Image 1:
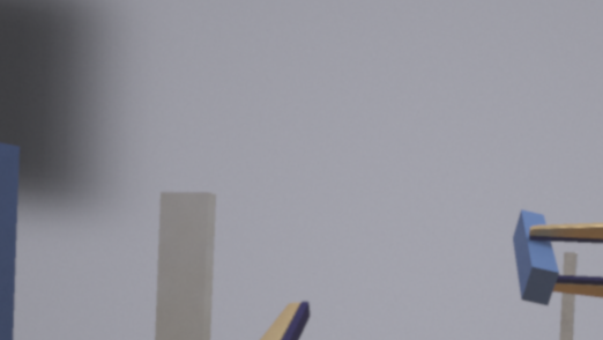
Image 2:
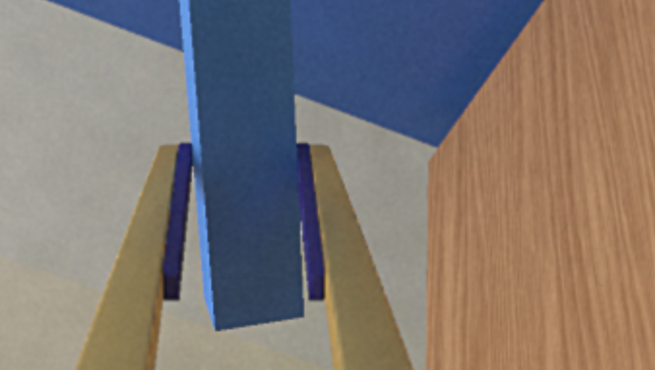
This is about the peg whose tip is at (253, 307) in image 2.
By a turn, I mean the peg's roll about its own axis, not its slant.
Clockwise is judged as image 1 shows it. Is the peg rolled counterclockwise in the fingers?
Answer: No

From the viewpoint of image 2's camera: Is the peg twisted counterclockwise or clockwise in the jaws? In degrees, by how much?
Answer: Counterclockwise, 11.2°

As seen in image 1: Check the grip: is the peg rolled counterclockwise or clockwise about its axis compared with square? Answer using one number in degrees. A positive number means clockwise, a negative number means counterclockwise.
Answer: +11.2

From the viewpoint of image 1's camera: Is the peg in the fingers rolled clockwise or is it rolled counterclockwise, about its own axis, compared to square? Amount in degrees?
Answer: Clockwise, 11.2°
